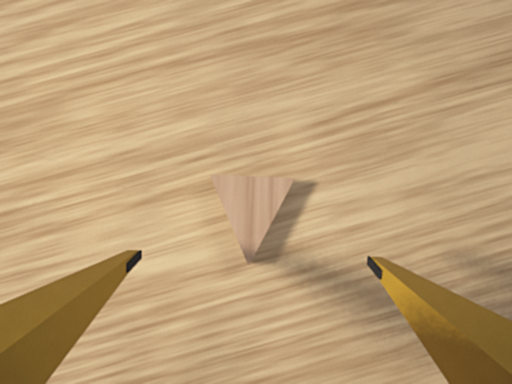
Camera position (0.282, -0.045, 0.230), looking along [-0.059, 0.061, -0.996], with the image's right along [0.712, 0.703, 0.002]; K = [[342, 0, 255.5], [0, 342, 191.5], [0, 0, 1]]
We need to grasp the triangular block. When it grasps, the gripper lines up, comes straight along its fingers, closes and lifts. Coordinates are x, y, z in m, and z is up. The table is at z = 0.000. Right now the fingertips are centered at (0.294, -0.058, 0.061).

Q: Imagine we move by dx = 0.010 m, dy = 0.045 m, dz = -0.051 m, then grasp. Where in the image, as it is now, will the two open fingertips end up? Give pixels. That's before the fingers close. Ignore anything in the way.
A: (229, 207) and (400, 211)

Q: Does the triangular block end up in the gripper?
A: No.

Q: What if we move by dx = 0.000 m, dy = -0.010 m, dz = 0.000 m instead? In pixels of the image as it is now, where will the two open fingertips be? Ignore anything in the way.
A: (127, 268) and (353, 274)

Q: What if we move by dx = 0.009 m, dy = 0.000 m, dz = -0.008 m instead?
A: (160, 265) and (375, 271)

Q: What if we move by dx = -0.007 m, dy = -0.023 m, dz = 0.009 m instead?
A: (88, 282) and (327, 288)

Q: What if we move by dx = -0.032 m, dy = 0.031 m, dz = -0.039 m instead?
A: (163, 174) and (342, 179)

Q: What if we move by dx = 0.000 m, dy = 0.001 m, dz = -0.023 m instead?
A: (156, 249) and (354, 254)
